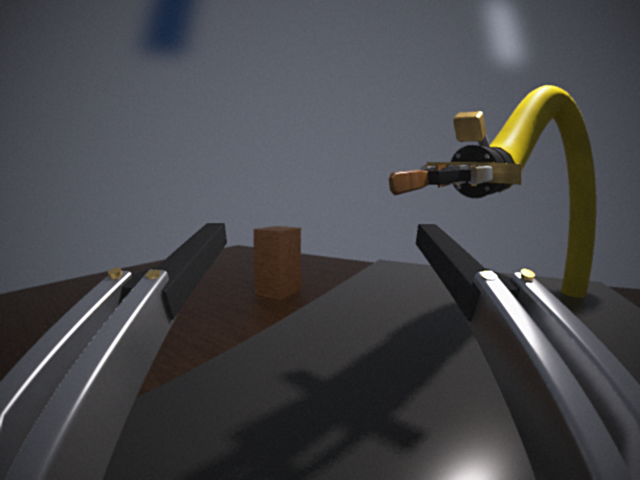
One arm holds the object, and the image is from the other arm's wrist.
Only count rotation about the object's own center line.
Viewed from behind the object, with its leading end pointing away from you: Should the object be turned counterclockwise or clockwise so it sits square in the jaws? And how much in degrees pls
Counterclockwise, 5.2°
